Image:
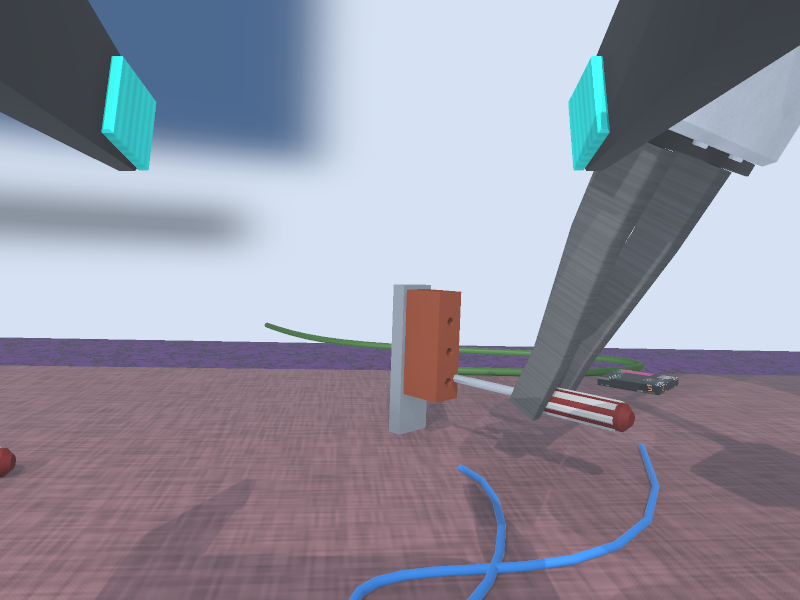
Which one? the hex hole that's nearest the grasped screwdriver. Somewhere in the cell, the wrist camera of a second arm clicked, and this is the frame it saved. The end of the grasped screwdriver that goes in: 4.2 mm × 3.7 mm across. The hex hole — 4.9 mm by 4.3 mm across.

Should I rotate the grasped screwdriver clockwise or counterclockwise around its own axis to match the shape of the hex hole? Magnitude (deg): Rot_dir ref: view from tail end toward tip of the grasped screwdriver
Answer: Hard to tell from this view: probably between 24.0° clockwise and 22.0° counterclockwise. I'd look again from closer, or from another side.
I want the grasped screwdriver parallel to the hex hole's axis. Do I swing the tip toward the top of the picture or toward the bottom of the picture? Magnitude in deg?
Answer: 0.6° down
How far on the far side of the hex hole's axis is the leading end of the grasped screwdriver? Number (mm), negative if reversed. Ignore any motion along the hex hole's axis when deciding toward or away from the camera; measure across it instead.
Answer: 2
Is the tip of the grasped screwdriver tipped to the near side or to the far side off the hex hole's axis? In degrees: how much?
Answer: 2.1° to the far side
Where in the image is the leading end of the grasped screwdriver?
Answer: (455, 378)
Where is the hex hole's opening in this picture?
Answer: (448, 382)
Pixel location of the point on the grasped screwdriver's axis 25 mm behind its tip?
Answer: (493, 386)
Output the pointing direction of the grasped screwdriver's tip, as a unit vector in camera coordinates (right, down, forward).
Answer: [-0.67, -0.07, 0.74]
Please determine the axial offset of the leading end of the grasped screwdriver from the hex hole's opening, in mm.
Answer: 3
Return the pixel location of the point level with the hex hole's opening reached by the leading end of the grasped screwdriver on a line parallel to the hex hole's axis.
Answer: (451, 377)
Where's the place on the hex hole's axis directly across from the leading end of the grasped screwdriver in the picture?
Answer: (452, 383)
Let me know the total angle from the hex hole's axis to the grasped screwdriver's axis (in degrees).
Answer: 2.2
